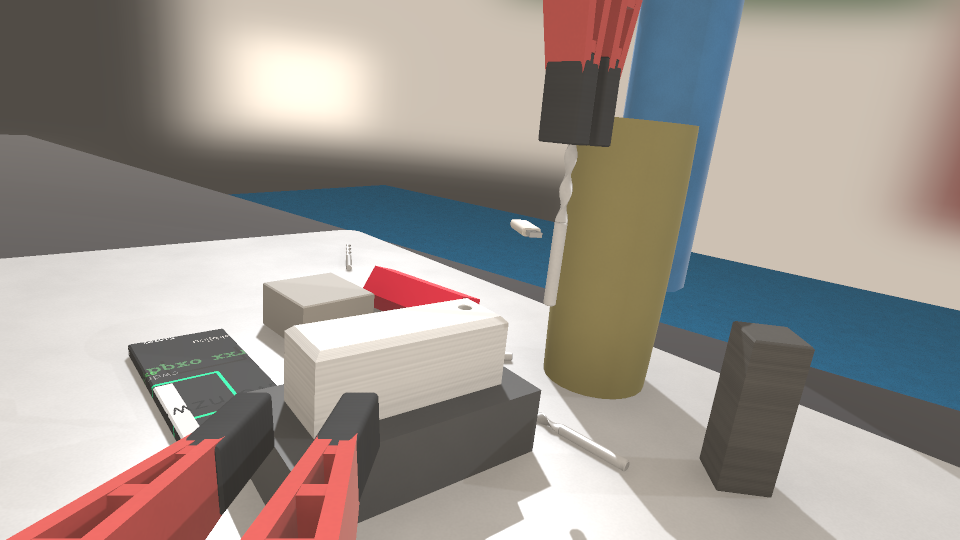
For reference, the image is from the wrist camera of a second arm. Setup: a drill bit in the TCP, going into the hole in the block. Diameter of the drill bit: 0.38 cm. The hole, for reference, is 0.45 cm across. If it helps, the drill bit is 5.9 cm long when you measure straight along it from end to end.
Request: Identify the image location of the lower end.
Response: (549, 304)
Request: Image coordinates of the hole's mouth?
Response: (465, 307)
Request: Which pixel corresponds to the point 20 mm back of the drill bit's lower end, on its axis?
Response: (558, 242)
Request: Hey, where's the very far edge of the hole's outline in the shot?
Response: (465, 305)
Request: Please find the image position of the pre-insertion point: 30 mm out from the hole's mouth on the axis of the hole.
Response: (474, 214)
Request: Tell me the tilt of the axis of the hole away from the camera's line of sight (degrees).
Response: 70
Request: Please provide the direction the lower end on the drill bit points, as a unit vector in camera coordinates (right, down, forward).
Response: [-0.10, 0.96, 0.28]
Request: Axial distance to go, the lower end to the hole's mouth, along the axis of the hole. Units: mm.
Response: 4.8 mm
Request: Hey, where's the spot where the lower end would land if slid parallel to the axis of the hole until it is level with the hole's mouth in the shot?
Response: (547, 318)
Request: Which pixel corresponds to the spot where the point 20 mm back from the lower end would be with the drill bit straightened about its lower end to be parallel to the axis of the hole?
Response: (558, 242)
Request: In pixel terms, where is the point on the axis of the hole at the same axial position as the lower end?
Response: (466, 293)
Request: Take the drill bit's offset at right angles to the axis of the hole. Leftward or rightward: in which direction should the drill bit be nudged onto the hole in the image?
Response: Leftward
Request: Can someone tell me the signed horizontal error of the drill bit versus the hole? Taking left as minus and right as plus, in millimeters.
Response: +26.3 mm
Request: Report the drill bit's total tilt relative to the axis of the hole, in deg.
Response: 0
